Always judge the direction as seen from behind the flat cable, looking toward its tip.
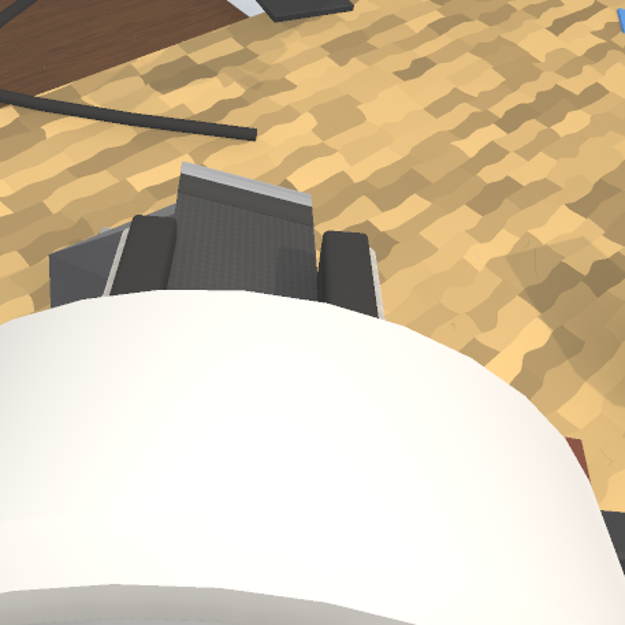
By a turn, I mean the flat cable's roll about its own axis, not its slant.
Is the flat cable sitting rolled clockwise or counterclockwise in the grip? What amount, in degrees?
13° clockwise
